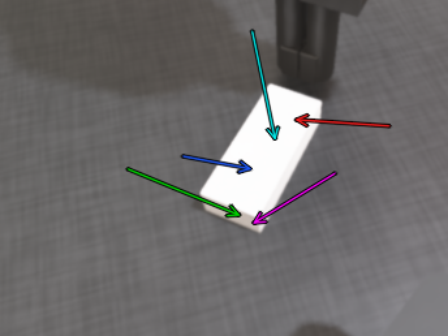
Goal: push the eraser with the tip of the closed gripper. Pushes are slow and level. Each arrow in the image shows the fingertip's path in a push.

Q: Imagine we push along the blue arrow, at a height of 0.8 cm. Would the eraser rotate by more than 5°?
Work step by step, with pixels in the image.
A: The push goes from (183, 156) to (249, 168).
In the image, it goes mostly right.
The center of mass is at (265, 153).
The push's line passes below the center of mass.
Pushing right, below the center of mass, turns it counterclockwise.
Answer: Yes.
